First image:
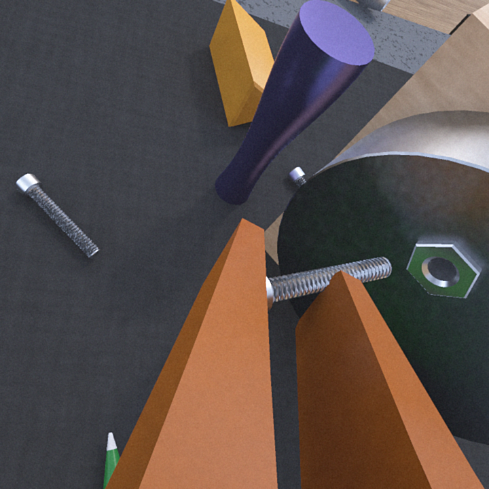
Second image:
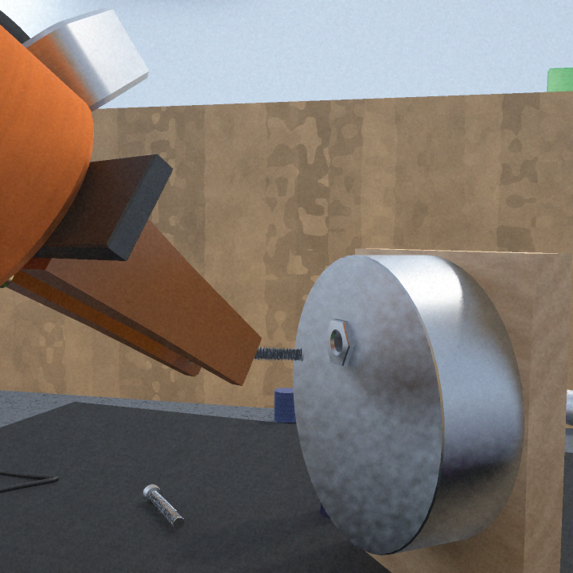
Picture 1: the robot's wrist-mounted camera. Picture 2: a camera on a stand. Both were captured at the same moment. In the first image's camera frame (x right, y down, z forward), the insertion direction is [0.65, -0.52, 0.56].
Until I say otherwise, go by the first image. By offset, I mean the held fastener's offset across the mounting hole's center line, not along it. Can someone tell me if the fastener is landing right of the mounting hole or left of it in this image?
It's landing left of it.
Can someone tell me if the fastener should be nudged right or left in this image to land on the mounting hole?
It should be nudged right.
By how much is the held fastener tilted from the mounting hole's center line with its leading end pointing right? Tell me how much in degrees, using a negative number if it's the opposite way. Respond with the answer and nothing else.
25
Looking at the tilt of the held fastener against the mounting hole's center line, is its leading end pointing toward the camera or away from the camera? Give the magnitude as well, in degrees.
10 degrees away
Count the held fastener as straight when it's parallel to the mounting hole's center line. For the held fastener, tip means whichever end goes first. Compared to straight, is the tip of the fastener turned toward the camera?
No
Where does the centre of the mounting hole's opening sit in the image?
(440, 271)
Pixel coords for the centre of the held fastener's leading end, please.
(383, 267)
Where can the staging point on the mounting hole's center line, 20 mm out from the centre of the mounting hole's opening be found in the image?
(401, 326)
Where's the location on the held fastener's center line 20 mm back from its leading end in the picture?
(315, 281)
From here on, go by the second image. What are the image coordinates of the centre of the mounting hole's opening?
(336, 342)
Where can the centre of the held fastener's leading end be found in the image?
(303, 354)
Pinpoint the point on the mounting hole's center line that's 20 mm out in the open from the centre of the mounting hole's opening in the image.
(279, 345)
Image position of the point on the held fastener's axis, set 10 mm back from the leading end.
(273, 353)
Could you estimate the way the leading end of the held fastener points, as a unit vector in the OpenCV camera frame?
[1.00, 0.03, -0.04]
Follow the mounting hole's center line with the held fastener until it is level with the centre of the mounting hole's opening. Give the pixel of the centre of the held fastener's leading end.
(323, 353)
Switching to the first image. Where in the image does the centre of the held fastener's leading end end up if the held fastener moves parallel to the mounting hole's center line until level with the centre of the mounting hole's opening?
(397, 250)
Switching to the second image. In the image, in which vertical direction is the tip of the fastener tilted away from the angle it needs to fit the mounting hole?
Down
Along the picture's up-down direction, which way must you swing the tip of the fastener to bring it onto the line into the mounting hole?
Upward
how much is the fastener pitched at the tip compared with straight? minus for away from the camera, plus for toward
+26°
